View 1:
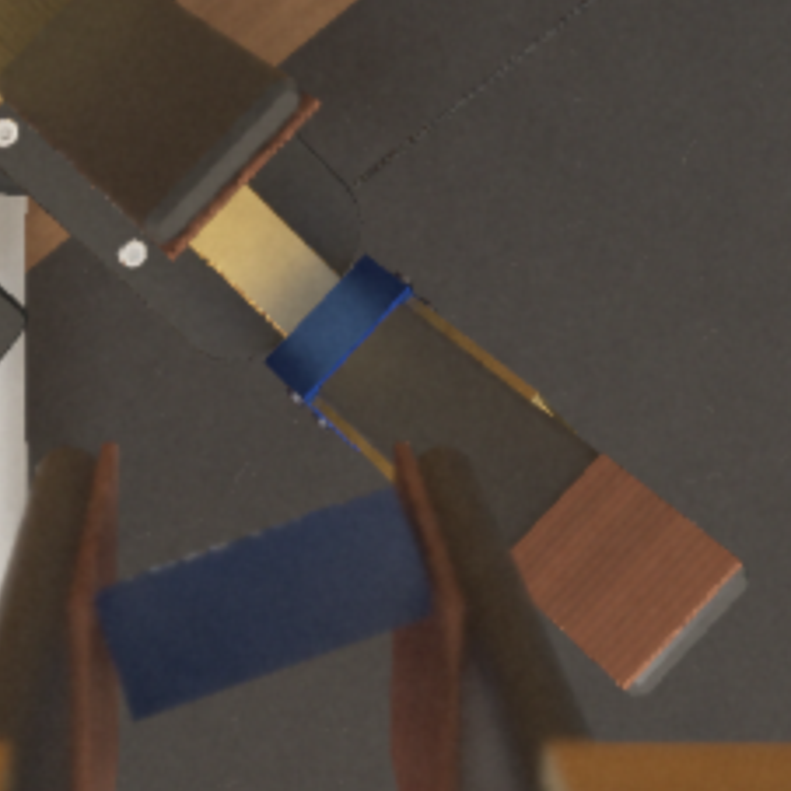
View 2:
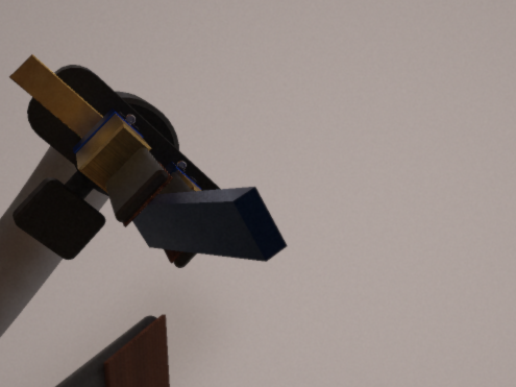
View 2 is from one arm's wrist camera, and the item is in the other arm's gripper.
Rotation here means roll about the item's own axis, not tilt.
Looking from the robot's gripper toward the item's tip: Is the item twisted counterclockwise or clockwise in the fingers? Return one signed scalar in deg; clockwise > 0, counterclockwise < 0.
-19.3
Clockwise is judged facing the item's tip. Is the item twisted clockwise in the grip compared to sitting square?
Yes
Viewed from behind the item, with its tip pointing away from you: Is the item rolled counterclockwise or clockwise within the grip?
Counterclockwise
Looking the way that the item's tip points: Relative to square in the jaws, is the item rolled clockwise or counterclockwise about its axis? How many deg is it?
Counterclockwise, 19.3°
